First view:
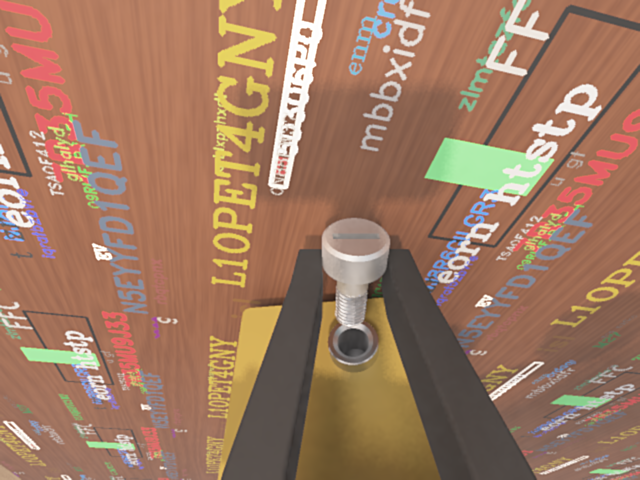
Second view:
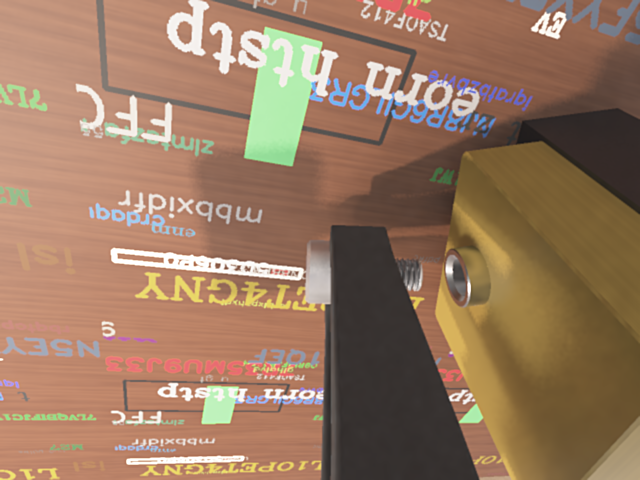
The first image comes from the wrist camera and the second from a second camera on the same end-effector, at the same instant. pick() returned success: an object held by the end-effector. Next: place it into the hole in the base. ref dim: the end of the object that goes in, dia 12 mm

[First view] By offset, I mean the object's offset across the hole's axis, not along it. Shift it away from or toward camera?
Toward
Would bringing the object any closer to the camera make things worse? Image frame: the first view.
No
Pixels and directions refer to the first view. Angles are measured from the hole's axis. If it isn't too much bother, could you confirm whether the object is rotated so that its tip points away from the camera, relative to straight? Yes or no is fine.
No
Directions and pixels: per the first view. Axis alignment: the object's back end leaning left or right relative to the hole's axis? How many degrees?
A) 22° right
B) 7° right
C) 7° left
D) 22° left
B
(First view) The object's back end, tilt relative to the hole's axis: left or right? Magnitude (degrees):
Right, 7°
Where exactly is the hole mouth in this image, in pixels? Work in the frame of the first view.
(352, 340)
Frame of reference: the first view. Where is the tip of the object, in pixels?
(350, 315)
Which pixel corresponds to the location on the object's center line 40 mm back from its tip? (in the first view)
(355, 237)
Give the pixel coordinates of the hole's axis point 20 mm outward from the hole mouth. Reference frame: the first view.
(349, 314)
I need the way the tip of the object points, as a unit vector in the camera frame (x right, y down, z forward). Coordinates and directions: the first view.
[0.00, 0.77, 0.63]
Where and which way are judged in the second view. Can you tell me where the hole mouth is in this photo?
(455, 278)
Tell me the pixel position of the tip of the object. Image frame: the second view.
(418, 274)
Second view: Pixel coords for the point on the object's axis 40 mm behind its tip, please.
(308, 271)
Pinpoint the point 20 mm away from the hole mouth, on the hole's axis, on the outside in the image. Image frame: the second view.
(400, 286)
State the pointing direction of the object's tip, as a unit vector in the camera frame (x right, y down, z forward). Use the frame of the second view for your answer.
[1.00, 0.04, 0.03]
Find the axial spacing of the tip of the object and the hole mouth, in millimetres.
12.2 mm
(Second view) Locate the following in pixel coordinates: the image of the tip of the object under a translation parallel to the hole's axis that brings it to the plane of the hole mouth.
(450, 270)
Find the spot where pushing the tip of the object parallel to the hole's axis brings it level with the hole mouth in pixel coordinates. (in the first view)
(352, 331)
